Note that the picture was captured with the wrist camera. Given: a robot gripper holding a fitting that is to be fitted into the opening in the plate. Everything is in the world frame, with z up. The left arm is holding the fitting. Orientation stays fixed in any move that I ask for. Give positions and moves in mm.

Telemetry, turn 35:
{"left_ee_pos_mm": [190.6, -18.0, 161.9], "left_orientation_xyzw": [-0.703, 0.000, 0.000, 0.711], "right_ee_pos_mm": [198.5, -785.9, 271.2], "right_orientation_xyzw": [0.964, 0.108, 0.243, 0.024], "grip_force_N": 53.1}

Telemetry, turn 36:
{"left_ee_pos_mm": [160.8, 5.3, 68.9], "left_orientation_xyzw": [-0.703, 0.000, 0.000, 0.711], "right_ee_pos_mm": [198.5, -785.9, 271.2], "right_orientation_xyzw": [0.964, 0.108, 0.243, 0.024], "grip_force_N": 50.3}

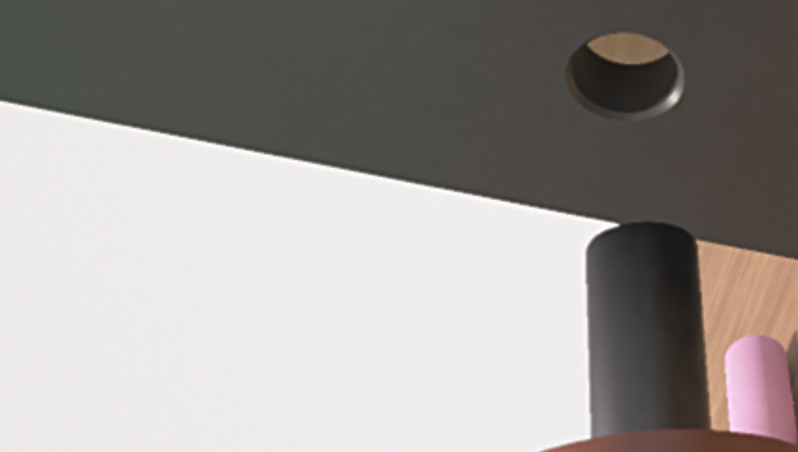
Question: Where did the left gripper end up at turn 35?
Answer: [190.6, -18.0, 161.9]

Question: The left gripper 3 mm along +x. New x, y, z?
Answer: [163.8, 5.3, 68.9]
